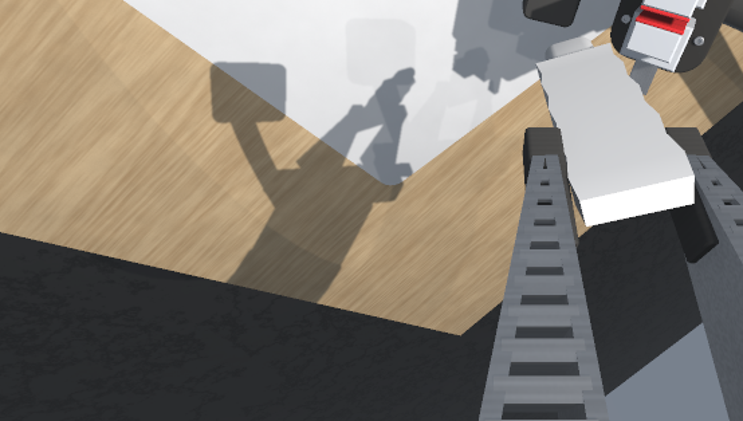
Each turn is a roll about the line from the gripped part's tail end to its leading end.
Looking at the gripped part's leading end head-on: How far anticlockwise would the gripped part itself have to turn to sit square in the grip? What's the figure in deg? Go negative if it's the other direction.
+17
